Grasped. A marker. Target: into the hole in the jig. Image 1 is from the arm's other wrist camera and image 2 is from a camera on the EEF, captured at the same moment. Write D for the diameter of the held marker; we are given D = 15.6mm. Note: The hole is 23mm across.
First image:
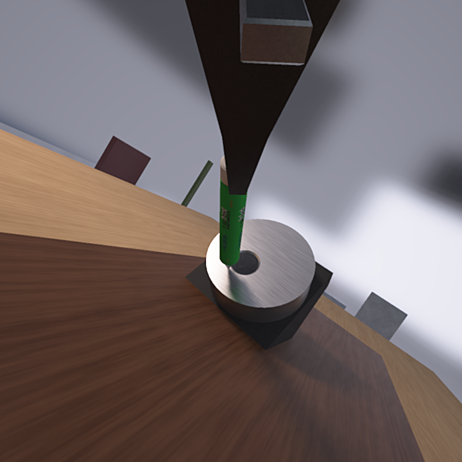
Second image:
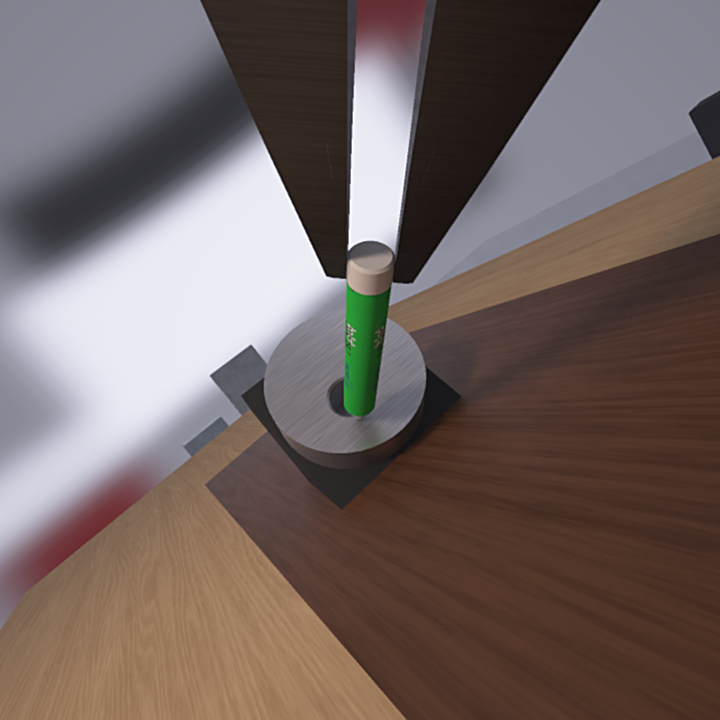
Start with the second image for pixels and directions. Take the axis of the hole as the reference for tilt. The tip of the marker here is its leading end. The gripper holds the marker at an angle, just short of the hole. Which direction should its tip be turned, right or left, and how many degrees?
Right, 7.6 degrees
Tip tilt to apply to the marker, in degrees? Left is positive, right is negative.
-7.6°
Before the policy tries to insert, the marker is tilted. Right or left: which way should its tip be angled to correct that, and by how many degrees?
Right, 7.6 degrees
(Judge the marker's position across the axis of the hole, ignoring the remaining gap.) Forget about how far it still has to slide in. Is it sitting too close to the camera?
Yes
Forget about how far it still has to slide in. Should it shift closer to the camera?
No
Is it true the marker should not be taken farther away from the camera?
No
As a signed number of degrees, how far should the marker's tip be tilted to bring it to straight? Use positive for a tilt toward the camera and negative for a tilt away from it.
-2.0°
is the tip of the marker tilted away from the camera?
no
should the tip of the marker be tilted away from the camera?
yes
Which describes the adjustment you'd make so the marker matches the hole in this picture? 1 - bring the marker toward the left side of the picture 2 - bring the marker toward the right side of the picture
1
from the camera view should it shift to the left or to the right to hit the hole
to the left
